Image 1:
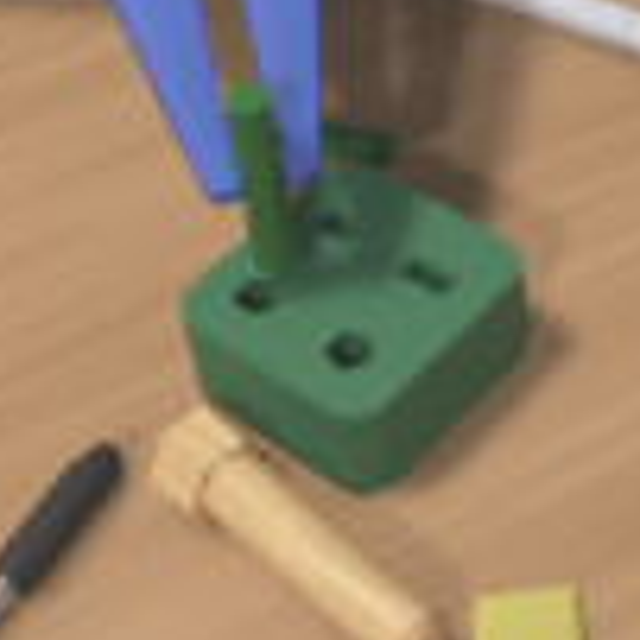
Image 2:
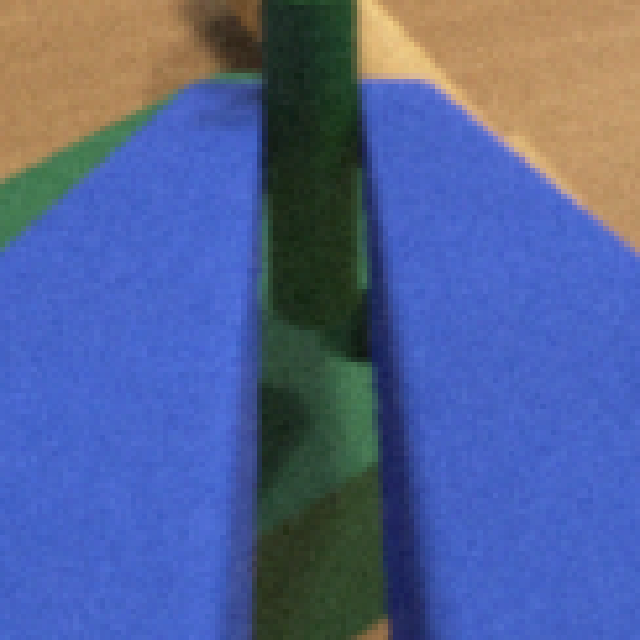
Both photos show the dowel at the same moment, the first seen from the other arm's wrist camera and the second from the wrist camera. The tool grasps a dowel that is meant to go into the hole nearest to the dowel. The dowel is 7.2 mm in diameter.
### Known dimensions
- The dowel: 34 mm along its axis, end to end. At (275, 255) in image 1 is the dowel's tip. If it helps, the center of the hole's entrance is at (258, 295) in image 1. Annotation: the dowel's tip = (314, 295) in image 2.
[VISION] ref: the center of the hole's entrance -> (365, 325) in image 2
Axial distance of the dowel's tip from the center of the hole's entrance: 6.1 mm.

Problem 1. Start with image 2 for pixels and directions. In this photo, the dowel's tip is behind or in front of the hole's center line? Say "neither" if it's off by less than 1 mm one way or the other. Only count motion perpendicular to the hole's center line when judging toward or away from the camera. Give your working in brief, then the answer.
Image 2: lower end at (314, 295), hole at (365, 325)
Image 1: lower end at (275, 255), hole at (258, 295)
Let g be the gap along the axis, d the offset away from image 2's camera, and s the offset to the right in image 2
s ≈ -4.0 mm
In image 2 it looks 2.2 mm out along the axis: 0.65 g + 0.76 d + 0.01 s = 2.2
In image 1 it looks 5.9 mm out along the axis: 0.69 g - 0.72 d - 0.02 s = 5.9
Solving: g = 6.1 mm, d = -2.3 mm
Final answer: In front
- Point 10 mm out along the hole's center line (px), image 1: (249, 253)
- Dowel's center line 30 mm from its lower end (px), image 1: (250, 116)
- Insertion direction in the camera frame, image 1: [0.00, 0.57, 0.82]
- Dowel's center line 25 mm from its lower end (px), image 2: (310, 60)
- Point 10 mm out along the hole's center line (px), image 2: (365, 239)
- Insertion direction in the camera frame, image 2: [0.03, 0.83, 0.56]
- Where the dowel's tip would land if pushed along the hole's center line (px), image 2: (314, 347)
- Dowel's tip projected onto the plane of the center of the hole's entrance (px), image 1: (280, 280)
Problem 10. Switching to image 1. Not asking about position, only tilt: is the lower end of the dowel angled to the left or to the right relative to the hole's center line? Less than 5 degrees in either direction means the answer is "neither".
neither
